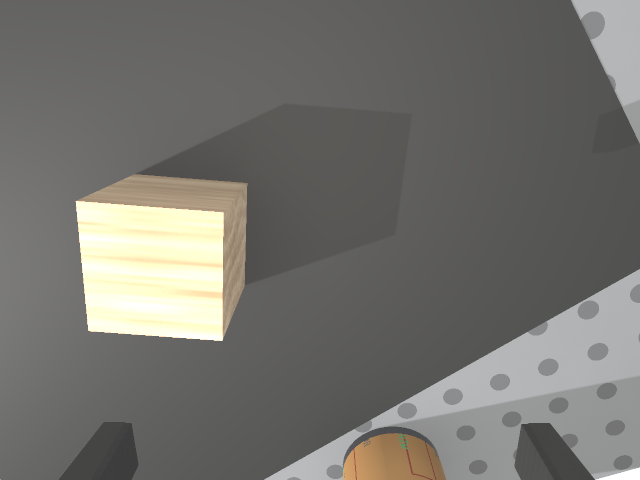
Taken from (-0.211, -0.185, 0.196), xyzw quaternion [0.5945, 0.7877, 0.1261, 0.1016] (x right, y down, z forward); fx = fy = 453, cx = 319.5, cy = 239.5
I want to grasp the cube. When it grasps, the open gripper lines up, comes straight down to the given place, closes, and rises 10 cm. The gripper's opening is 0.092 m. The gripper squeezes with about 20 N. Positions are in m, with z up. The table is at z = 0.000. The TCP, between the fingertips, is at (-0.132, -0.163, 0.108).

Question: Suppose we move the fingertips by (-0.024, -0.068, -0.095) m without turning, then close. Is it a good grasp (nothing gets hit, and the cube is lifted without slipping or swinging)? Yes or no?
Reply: Yes

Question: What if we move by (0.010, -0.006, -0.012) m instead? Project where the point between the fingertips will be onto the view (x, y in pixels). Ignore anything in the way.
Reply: (292, 435)

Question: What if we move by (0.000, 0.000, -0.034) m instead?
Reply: (325, 363)

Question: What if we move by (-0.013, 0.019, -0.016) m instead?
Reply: (406, 377)
